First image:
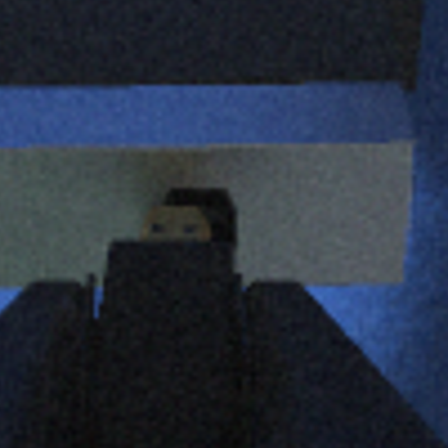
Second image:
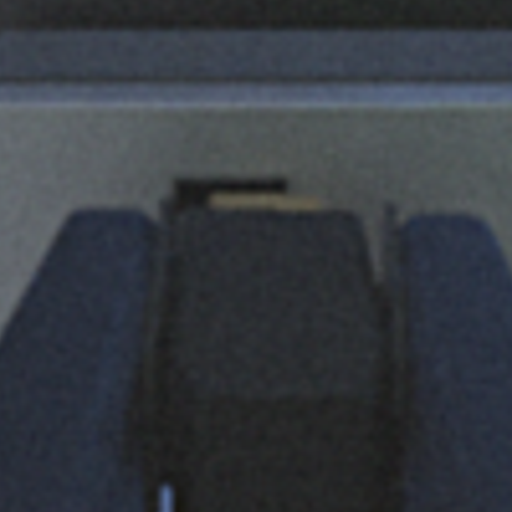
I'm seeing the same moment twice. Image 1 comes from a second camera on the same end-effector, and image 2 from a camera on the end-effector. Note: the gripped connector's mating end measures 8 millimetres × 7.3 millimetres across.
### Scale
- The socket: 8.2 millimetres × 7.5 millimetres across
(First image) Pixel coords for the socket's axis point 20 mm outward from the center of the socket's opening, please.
[199, 326]

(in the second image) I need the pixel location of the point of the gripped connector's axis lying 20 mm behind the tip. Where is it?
[270, 322]

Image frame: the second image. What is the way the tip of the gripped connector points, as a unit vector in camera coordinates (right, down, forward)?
[-0.01, -0.27, 0.96]

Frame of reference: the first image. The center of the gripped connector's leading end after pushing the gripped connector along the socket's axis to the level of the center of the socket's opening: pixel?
[176, 218]

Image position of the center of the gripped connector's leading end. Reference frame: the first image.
[175, 234]

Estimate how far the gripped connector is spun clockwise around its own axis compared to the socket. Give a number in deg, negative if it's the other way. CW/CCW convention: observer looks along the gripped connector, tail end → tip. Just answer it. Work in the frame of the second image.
1.1

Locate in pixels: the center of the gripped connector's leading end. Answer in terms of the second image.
[264, 241]

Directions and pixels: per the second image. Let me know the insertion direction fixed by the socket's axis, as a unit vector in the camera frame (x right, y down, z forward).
[0.01, -0.16, 0.99]

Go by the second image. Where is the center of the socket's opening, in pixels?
[230, 232]

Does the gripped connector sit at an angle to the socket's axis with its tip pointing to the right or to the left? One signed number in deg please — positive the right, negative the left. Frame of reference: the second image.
-1.3

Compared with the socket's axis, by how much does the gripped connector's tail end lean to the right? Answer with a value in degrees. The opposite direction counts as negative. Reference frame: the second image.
1.3

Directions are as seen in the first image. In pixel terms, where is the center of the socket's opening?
[198, 219]

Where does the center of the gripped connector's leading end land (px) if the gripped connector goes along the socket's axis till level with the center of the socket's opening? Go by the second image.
[264, 234]

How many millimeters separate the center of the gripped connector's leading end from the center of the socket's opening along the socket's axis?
3 mm

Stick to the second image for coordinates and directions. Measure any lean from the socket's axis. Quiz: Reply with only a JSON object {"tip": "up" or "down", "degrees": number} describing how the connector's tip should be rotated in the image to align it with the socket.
{"tip": "down", "degrees": 6.7}

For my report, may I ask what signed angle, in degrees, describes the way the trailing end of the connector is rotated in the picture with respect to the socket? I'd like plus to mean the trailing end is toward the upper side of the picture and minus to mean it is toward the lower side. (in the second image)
-6.7°
